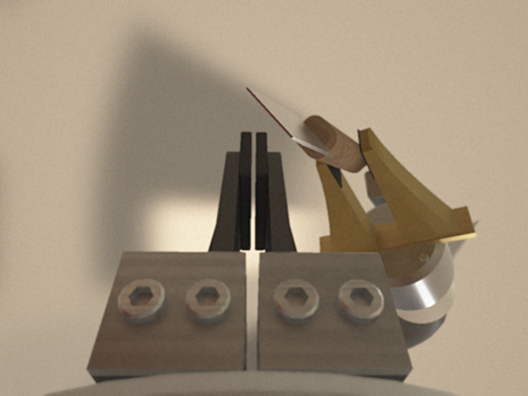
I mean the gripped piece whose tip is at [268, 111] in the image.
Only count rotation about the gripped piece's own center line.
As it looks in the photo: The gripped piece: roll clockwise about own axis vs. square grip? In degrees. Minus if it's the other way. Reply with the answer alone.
-29
